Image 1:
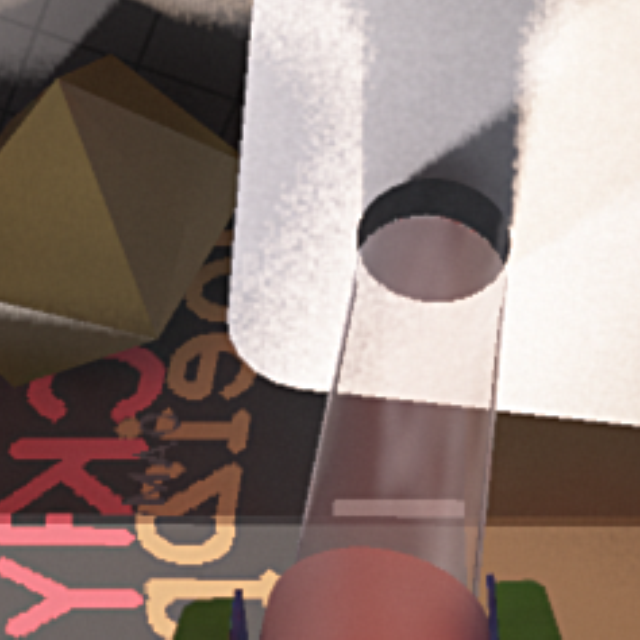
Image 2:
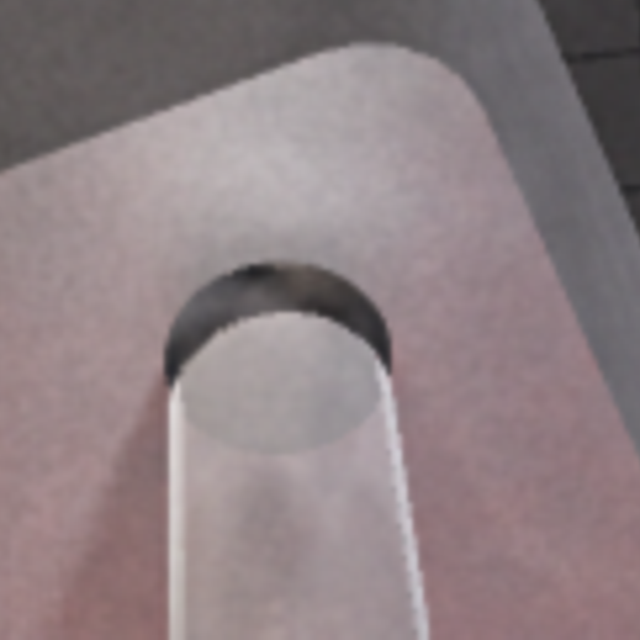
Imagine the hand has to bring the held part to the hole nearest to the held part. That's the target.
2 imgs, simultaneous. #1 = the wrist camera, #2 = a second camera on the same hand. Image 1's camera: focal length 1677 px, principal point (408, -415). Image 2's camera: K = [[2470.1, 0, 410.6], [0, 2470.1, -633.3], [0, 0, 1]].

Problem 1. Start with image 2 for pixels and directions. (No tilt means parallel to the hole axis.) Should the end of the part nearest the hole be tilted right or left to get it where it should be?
right
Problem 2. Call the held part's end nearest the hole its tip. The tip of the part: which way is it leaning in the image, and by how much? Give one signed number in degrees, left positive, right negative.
3°
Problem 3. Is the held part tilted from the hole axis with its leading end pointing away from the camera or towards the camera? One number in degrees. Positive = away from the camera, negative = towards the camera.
4
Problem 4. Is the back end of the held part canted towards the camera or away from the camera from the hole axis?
Towards
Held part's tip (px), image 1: (432, 268)
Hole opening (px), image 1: (433, 241)
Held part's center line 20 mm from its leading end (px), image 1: (405, 451)
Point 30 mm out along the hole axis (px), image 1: (423, 512)
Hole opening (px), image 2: (278, 359)
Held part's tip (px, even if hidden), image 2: (280, 404)
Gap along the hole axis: 4 mm
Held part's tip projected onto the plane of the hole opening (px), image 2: (280, 363)
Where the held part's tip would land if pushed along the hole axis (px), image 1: (433, 239)
